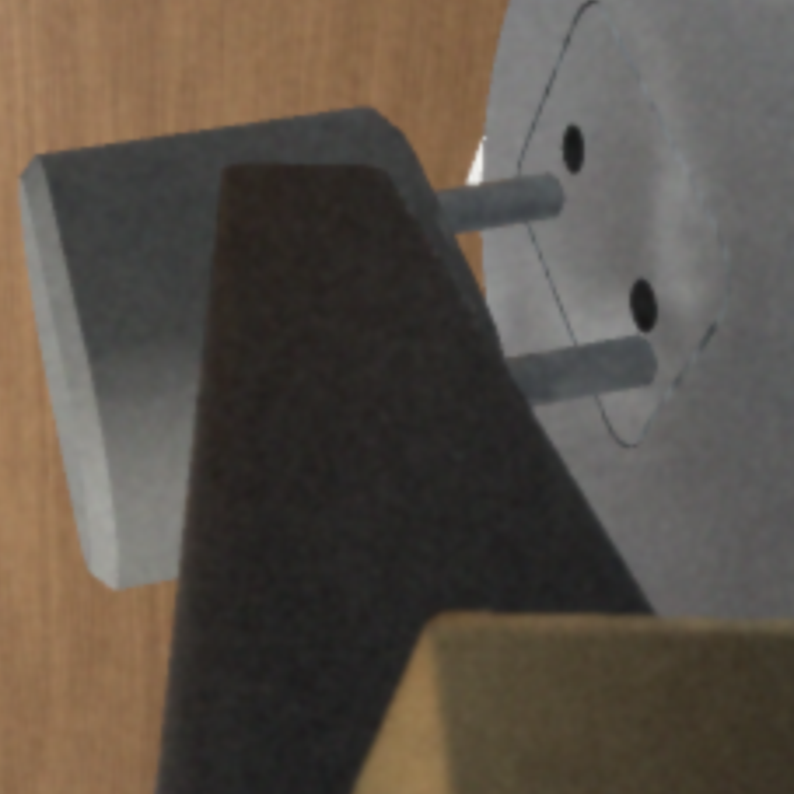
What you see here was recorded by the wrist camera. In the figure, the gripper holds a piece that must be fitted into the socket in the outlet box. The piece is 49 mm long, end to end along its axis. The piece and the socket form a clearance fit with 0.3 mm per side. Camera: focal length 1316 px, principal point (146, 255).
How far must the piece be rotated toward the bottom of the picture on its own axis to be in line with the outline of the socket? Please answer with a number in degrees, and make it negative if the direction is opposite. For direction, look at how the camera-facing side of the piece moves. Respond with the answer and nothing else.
1
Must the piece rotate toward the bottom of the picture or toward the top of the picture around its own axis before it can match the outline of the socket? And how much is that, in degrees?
Down, 1°
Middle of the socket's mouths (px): (606, 223)
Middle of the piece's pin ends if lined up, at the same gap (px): (567, 226)
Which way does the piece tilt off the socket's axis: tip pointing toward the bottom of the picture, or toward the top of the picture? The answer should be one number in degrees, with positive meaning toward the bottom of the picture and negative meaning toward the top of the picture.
-5
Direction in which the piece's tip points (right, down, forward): [0.98, -0.16, 0.14]
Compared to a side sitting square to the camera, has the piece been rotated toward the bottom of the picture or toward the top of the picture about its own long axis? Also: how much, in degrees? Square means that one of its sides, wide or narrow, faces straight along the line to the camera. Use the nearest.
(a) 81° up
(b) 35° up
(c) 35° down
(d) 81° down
b
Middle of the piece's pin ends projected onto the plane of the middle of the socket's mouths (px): (639, 269)
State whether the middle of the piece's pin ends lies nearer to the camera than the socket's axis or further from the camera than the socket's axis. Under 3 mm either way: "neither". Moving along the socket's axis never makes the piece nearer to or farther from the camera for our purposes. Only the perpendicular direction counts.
Nearer
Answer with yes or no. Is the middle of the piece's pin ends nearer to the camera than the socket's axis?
Yes
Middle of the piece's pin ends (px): (598, 272)
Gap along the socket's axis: 3.8 mm
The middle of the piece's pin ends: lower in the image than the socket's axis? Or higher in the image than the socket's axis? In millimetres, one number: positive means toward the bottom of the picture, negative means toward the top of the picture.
4.4
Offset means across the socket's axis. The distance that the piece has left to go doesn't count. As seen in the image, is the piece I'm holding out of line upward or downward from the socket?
downward
